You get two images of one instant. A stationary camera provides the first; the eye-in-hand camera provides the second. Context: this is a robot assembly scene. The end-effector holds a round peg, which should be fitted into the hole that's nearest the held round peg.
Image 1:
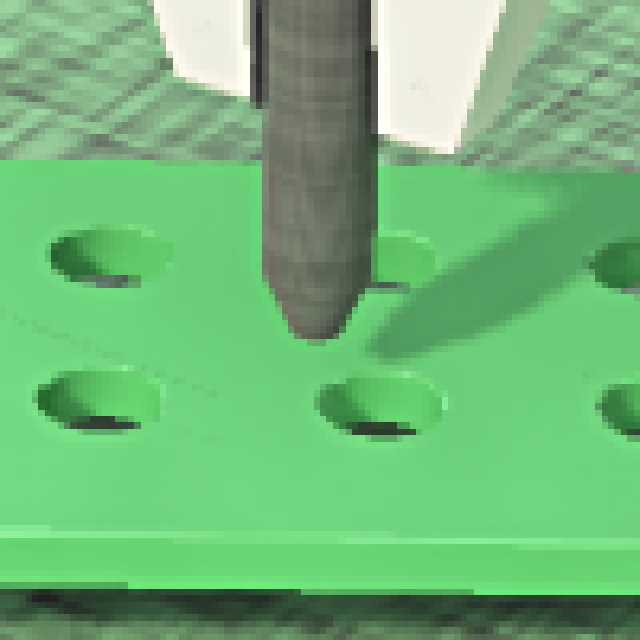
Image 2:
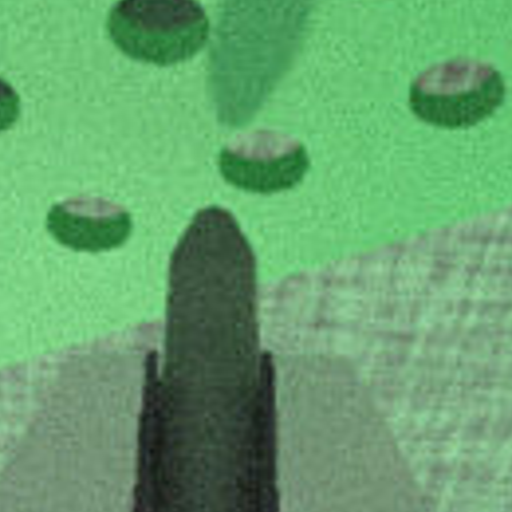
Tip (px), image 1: [316, 328]
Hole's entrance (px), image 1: [382, 402]
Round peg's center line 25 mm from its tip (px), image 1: [323, 46]
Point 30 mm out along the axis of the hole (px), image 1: [392, 67]
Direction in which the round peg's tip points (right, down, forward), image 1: [-0.03, 0.87, 0.50]
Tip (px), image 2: [214, 218]
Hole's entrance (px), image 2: [263, 163]
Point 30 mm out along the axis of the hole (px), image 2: [270, 434]
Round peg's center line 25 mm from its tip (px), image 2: [209, 455]
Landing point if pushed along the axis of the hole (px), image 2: [215, 173]
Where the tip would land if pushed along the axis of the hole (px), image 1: [314, 394]
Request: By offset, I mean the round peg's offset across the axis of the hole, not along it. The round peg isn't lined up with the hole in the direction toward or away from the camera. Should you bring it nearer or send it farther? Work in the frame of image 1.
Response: Nearer
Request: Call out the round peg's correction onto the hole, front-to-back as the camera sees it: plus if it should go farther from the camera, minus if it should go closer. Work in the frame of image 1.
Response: -1.0 mm
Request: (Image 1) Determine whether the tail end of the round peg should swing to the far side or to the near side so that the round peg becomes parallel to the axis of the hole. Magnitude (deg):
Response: 0°
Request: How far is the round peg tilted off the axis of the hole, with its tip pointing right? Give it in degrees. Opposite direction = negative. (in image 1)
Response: 0
